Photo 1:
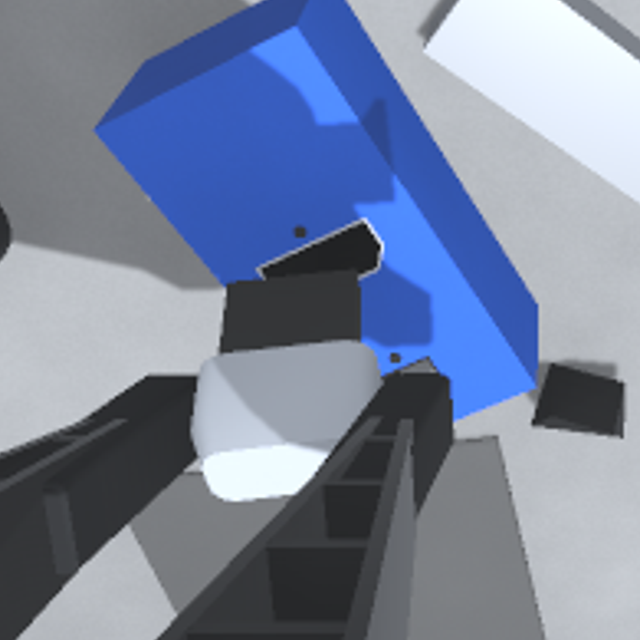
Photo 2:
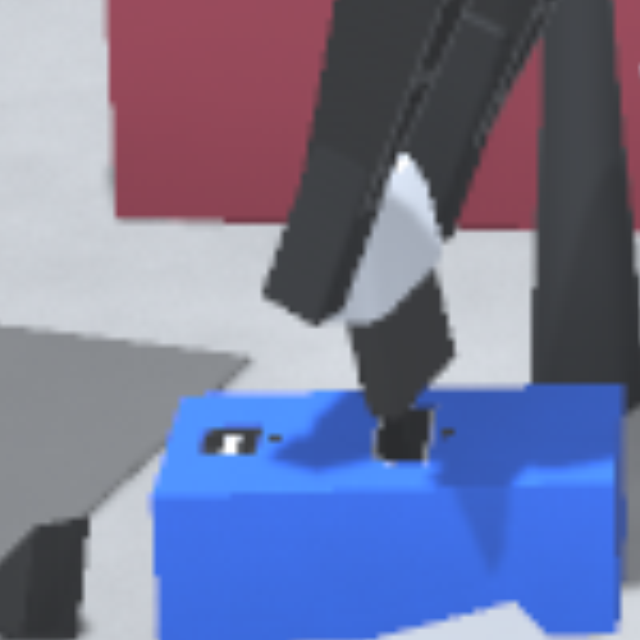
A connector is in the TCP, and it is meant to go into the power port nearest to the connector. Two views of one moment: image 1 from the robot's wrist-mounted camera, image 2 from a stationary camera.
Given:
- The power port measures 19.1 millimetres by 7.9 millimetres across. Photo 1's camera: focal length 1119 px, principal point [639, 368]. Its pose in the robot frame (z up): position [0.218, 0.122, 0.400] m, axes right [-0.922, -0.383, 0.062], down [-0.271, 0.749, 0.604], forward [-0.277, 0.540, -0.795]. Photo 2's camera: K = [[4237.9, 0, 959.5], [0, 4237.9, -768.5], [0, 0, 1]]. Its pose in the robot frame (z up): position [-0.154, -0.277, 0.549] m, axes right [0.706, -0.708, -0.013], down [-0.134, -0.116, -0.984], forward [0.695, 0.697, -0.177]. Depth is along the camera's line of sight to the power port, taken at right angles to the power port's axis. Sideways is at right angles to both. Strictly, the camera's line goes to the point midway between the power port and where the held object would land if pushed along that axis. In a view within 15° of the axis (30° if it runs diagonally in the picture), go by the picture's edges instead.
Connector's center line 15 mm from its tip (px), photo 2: [386, 300]
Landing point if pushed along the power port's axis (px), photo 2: [409, 425]
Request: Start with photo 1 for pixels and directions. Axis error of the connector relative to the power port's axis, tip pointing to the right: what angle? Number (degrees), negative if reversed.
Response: -9.1
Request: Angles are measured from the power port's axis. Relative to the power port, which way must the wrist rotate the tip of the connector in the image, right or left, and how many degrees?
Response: Right, 9.1 degrees
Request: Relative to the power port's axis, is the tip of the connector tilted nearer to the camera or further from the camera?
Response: Nearer
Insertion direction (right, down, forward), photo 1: [-0.06, -0.60, 0.79]
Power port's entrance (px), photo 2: [403, 435]
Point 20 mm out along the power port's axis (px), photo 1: [303, 340]
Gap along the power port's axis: 6.4 mm
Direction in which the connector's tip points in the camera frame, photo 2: [0.19, 0.96, 0.22]
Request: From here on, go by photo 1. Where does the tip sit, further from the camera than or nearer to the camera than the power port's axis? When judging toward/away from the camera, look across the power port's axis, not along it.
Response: Further
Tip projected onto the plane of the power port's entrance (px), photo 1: [305, 270]
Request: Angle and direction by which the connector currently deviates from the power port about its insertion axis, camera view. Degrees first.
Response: 24.3° clockwise
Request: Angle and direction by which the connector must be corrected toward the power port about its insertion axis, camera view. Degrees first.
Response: 24.3° counterclockwise
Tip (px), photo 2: [407, 387]
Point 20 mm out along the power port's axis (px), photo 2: [398, 315]
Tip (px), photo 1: [297, 293]
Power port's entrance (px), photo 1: [325, 265]
